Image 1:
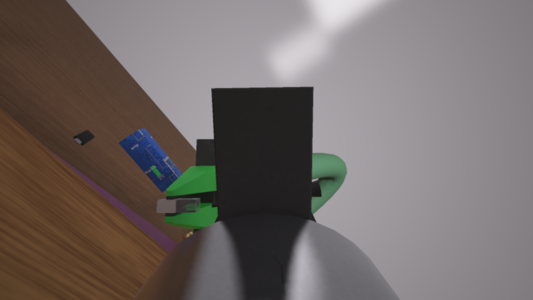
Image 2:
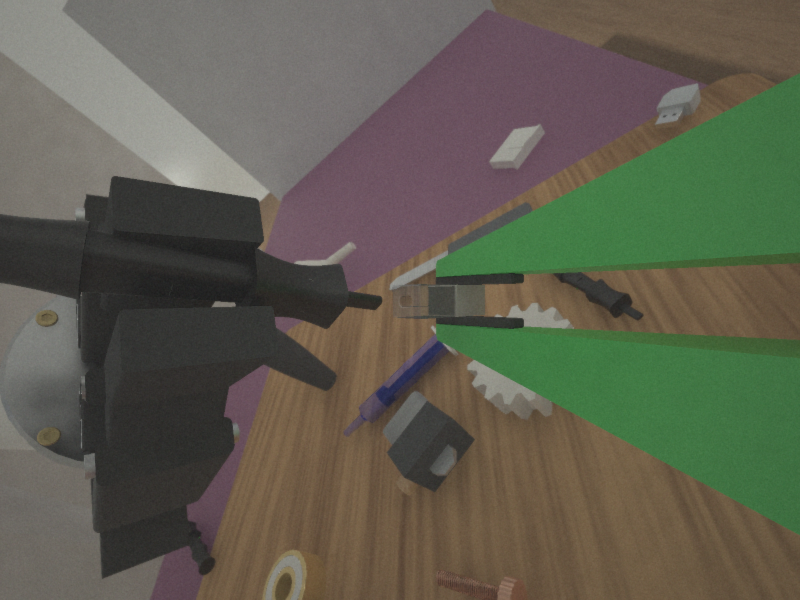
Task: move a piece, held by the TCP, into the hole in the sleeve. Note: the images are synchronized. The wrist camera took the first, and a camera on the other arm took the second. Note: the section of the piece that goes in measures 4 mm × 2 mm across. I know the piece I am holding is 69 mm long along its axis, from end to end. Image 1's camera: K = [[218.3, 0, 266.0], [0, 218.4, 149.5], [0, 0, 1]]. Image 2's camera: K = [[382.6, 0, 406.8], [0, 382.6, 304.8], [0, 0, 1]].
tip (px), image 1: (212, 205)
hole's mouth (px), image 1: (198, 205)
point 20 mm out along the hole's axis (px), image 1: (229, 204)
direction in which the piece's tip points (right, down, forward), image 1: [-0.99, 0.16, 0.03]
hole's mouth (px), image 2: (405, 301)
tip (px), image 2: (377, 303)
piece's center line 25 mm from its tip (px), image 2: (259, 286)
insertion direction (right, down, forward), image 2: [0.75, -0.02, 0.66]
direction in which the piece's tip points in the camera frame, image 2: [0.78, 0.12, 0.62]
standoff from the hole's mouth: 9 mm
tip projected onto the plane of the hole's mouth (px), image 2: (408, 302)
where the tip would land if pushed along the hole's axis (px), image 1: (198, 205)
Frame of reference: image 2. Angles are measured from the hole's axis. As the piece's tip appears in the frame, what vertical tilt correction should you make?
Tip tilted up
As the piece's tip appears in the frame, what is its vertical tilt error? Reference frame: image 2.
Tip tilted down
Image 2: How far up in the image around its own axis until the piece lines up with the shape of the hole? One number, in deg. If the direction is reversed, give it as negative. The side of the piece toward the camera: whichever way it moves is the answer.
-34.5
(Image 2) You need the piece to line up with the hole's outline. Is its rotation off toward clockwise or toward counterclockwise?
It's off toward counterclockwise.
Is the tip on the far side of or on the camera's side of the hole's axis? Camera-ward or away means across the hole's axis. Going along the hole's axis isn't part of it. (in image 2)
camera's side
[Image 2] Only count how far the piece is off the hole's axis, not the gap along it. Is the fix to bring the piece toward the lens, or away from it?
Away from the lens, 1 mm.
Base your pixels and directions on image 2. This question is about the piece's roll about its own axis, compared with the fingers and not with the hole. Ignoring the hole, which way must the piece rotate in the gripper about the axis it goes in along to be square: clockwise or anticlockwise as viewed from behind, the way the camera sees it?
clockwise
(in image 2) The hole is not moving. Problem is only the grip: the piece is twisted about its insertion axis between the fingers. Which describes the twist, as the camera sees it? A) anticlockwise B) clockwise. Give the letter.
A
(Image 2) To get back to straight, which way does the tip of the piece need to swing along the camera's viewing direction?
Away from the camera
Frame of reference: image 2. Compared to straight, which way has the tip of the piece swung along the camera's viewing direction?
Toward the camera
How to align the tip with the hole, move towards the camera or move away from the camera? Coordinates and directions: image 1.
towards
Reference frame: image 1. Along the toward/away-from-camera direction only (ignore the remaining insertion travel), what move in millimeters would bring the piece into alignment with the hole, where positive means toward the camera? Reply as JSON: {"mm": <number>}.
{"mm": 1}
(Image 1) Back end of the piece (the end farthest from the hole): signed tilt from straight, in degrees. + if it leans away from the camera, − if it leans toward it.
-3.8°
